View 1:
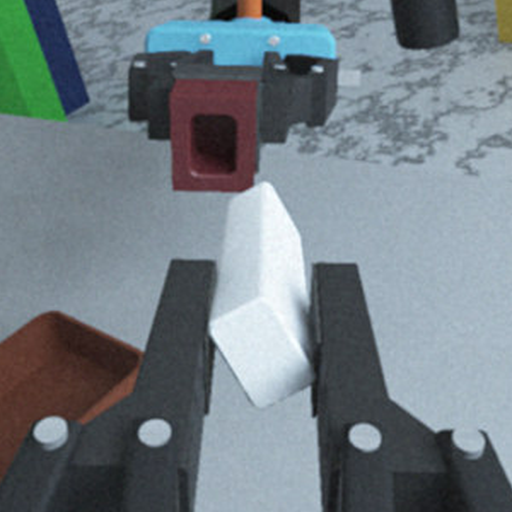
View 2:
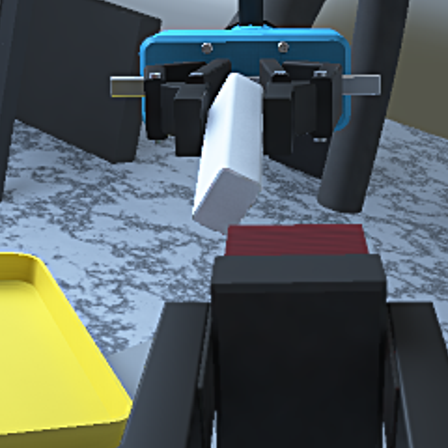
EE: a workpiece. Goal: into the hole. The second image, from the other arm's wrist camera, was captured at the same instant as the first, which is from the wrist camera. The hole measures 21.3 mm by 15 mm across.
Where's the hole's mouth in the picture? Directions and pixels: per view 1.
(212, 146)
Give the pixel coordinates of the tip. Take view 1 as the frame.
(263, 221)
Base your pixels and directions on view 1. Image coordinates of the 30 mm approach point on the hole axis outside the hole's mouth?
(205, 187)
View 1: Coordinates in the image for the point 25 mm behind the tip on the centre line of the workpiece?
(263, 257)
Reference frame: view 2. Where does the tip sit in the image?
(226, 204)
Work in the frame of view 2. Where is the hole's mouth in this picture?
(295, 298)
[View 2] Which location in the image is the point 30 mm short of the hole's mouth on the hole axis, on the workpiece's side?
(292, 242)
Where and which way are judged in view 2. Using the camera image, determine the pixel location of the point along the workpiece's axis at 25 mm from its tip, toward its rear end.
(230, 161)
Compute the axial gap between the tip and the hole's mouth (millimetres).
53
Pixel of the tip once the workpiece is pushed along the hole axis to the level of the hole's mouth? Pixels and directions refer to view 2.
(212, 291)
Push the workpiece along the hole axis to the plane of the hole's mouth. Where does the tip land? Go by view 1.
(266, 142)
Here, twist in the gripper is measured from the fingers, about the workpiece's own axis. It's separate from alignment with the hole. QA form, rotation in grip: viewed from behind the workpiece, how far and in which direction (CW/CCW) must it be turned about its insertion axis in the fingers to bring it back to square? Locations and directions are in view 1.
30.0° CW
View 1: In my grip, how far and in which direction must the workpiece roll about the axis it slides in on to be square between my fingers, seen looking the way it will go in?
30.0° clockwise
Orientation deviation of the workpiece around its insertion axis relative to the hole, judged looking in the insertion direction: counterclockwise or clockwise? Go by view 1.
counterclockwise
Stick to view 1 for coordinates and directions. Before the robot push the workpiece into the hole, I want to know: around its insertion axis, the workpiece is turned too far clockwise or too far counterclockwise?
Too far counterclockwise
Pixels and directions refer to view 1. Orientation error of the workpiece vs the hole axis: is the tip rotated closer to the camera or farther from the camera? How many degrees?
9.7° farther
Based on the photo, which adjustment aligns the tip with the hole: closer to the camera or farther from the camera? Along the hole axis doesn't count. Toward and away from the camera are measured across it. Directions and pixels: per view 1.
Farther
